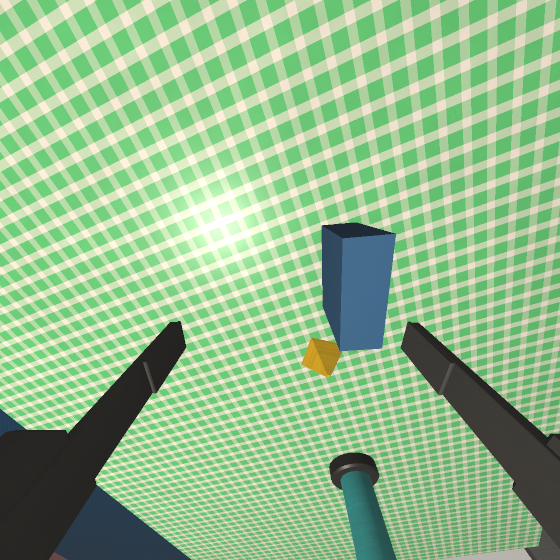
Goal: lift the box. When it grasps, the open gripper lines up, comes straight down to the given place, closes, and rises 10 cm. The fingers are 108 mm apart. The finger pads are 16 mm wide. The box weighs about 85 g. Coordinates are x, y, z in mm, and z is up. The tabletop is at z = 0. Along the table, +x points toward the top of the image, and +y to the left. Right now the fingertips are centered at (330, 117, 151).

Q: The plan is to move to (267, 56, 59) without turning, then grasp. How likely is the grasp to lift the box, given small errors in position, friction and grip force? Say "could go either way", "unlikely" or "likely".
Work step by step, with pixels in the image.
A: Open fingertips: (293, 330) and (398, 330)
Their height above the table: 59 mm
Way in: clear.
The fingers overlap it by 26 mm from their tips.
Width at the pads: 38 mm
Once gripped, the pads press on it head-on.
Weight: about 85 g
Center of mass: (348, 280), 50 mm horizontally from the middle of where it's gripped
The pads can hold that.
Answer: likely
